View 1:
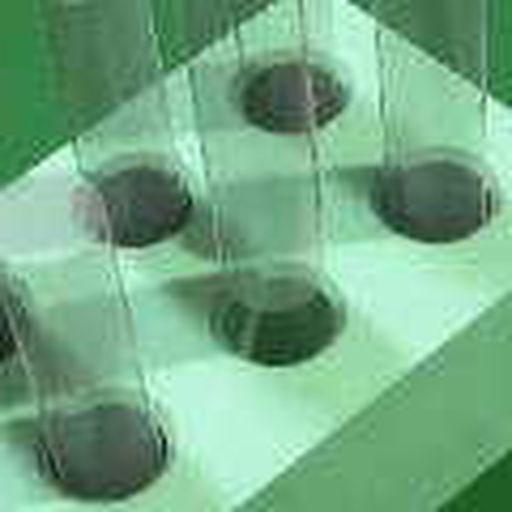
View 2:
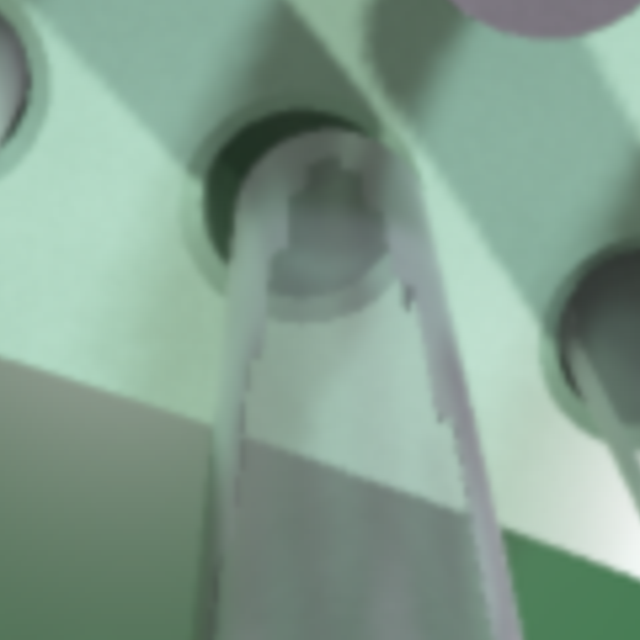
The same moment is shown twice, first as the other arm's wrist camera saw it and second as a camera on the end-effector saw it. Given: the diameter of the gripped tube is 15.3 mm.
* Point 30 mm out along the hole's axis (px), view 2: x=316, y=317
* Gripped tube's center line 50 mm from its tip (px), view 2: x=346, y=467
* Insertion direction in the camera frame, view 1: [0.15, 0.49, 0.86]
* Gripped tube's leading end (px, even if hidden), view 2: x=332, y=218
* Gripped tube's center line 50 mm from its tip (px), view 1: x=243, y=30

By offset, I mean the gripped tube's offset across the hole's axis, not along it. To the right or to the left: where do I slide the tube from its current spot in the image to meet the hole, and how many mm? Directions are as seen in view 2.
To the left, 2 mm

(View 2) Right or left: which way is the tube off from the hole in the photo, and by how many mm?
Right, 2 mm

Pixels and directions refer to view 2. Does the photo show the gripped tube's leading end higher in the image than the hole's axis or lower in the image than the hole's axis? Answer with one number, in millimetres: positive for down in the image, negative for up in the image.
-1
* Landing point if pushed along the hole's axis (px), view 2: x=328, y=199
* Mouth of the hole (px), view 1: x=277, y=313

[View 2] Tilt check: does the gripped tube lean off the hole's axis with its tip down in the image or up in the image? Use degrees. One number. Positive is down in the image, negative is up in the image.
-2
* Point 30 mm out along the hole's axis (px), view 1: x=258, y=175

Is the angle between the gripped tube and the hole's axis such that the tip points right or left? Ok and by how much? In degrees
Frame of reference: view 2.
Right, 2°

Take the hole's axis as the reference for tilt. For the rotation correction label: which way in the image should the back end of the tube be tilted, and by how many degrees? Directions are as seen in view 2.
Right, 2°
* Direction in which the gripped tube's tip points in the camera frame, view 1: [0.14, 0.46, 0.88]
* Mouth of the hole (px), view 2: x=302, y=209
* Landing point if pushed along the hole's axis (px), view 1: x=278, y=301
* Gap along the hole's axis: 6 mm
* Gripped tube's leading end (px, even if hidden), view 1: x=275, y=273

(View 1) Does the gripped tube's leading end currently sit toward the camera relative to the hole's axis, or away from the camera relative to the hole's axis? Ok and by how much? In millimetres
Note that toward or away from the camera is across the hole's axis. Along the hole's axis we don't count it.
Away, 2 mm

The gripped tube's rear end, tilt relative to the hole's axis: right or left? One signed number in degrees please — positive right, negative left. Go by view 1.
0

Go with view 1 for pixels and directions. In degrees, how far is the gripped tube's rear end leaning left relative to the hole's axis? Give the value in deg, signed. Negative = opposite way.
0
